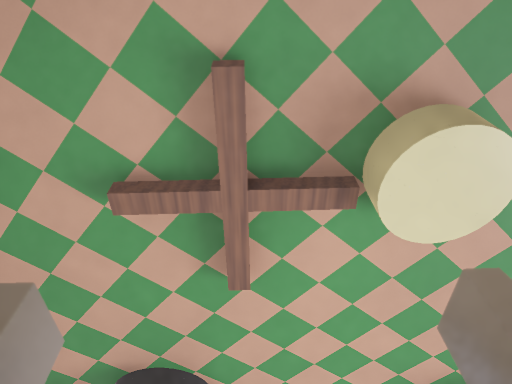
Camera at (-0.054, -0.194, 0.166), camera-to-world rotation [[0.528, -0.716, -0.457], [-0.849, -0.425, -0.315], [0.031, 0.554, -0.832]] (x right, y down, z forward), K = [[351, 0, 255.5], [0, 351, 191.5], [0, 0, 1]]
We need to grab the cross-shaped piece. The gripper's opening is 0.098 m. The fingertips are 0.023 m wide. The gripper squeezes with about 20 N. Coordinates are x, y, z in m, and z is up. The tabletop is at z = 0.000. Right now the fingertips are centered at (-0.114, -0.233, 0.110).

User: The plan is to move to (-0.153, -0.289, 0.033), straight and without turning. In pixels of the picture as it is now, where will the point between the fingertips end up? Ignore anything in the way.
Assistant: (301, 263)

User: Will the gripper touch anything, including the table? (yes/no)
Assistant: no
